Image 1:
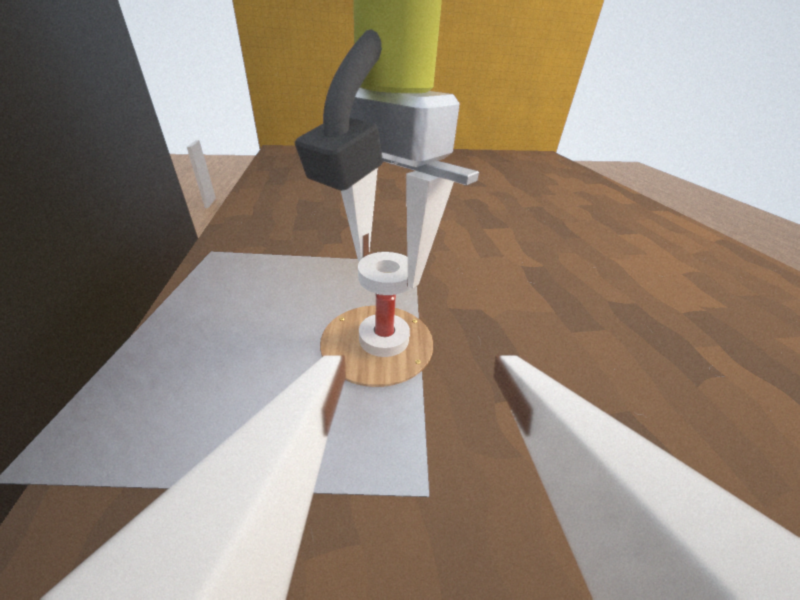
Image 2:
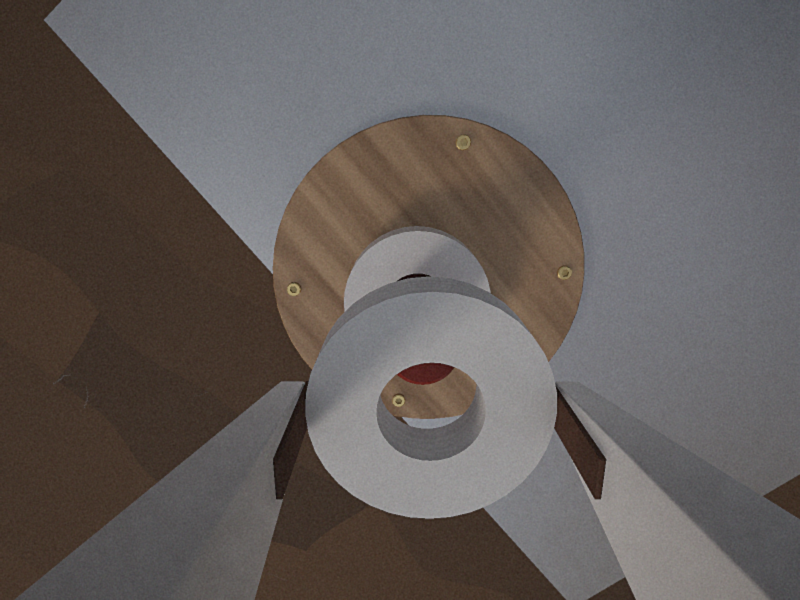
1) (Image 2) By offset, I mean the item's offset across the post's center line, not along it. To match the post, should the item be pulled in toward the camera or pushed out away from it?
Pulled in

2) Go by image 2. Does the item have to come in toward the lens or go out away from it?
in

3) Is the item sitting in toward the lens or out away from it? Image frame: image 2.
out
